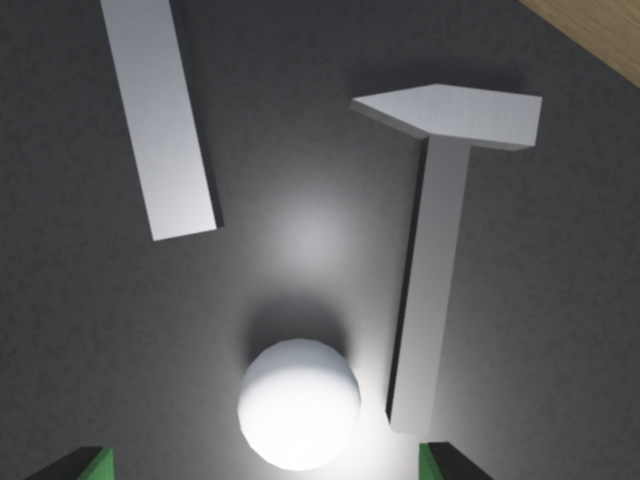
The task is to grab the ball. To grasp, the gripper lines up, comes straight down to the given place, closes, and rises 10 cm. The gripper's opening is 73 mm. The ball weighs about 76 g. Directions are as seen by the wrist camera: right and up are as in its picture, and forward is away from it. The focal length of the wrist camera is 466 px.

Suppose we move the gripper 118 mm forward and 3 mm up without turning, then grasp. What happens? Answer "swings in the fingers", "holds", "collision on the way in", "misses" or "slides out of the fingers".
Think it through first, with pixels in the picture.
Open fingertips: (220, 345) and (368, 343)
Their height above the table: 35 mm
Way in: clear.
The fingers overlap it by 14 mm from their tips.
They meet a corner or a slope.
That's too steep for friction to hold.
Answer: slides out of the fingers

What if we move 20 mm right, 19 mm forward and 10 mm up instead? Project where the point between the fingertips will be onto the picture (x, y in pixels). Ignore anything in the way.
(344, 400)

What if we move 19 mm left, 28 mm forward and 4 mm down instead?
(213, 434)
